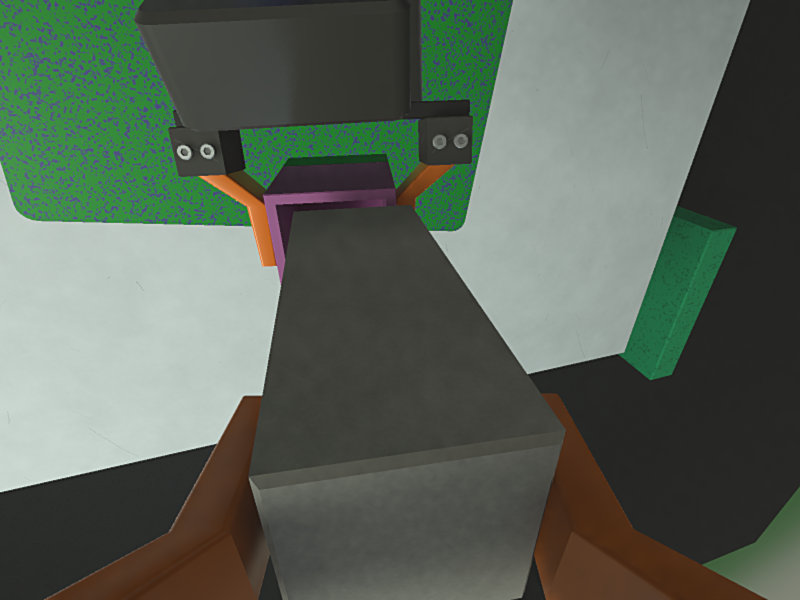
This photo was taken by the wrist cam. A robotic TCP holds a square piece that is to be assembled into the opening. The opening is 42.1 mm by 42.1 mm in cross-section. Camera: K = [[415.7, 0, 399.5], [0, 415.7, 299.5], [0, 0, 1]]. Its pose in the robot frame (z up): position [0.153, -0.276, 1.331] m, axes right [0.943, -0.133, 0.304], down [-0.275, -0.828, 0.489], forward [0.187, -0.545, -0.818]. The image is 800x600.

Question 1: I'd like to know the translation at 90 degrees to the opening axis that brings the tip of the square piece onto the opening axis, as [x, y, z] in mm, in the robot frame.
[-8.2, -0.2, -1.8]
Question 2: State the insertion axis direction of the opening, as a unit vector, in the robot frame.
[0.22, -0.04, -0.97]
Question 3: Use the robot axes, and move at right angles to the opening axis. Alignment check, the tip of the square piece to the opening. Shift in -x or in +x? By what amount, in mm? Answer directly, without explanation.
8 mm -x
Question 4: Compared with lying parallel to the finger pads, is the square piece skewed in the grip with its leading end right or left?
left
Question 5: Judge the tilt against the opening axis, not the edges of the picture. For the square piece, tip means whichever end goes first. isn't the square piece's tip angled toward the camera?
no
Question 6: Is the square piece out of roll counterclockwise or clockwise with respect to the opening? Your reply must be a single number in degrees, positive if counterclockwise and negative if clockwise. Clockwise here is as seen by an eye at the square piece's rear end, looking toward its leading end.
-1.1
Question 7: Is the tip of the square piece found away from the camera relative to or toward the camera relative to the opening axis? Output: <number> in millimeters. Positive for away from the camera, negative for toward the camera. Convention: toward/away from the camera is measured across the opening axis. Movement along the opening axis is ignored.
-2
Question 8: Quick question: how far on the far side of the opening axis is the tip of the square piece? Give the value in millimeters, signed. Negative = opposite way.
-2
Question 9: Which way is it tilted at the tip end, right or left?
left
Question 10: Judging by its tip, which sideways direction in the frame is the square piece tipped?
Left
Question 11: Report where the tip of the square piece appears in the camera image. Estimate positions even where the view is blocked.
(356, 260)
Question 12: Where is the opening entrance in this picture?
(336, 252)
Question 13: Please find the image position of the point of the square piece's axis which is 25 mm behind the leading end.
(362, 290)
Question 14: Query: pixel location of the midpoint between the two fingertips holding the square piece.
(400, 434)
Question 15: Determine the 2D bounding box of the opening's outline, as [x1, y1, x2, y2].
[275, 199, 390, 300]
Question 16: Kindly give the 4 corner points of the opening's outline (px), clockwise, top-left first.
(275, 204), (386, 199), (390, 294), (292, 300)
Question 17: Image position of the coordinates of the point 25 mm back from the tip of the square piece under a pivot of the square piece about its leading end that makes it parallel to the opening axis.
(356, 292)
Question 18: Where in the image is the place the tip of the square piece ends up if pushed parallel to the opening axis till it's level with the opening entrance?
(356, 248)
